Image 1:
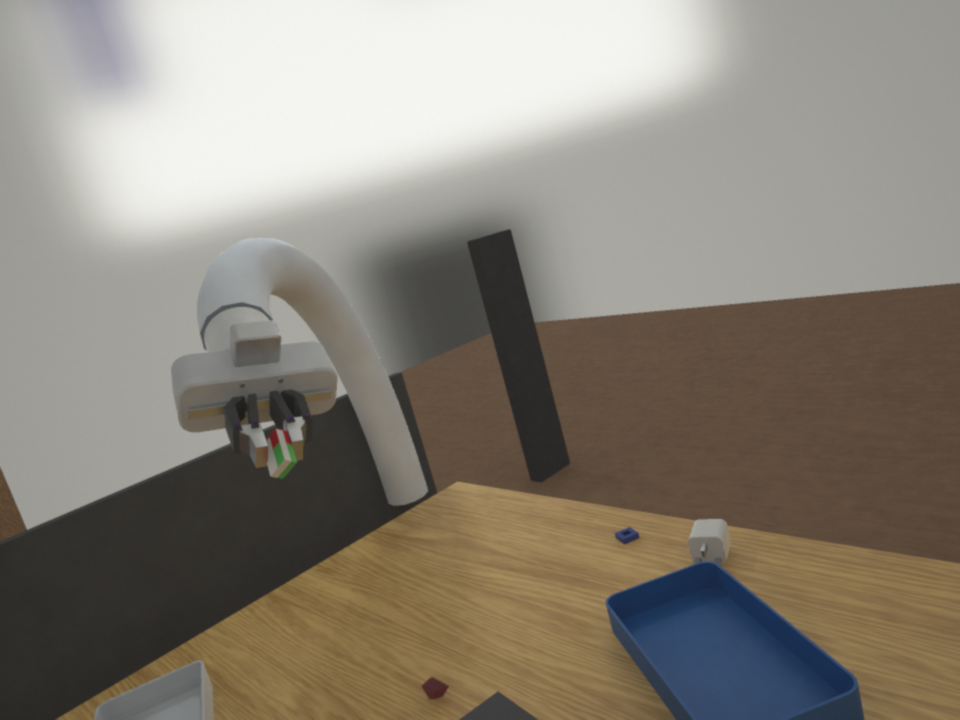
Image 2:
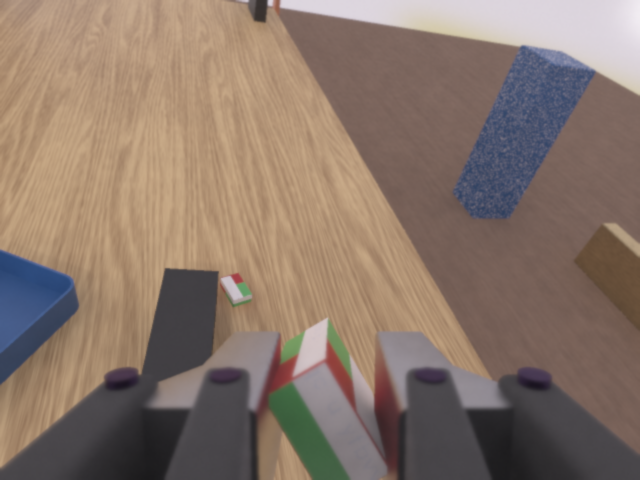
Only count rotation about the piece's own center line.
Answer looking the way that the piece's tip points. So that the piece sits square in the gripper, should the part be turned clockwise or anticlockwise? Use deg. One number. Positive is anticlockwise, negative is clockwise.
-31

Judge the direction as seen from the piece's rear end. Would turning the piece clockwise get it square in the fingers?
yes

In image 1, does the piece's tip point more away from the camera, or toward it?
toward

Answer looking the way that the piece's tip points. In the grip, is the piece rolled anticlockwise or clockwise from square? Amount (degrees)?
anticlockwise, 31°

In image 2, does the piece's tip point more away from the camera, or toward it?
away
